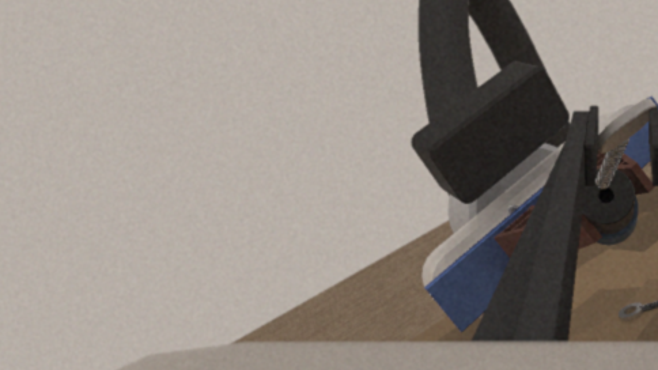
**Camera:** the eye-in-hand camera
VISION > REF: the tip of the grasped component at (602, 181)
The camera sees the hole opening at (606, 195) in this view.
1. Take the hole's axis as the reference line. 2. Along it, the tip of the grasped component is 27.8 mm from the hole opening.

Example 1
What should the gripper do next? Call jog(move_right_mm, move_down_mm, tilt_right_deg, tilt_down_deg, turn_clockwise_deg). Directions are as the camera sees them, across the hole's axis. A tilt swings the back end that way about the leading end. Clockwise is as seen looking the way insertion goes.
jog(0.2, -2.3, -11, 9, 0)
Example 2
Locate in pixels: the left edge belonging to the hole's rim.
(598, 195)
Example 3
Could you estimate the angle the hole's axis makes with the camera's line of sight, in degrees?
12 deg
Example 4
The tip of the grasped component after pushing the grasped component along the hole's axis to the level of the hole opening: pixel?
(605, 202)
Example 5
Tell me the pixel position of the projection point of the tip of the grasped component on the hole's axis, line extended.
(603, 173)
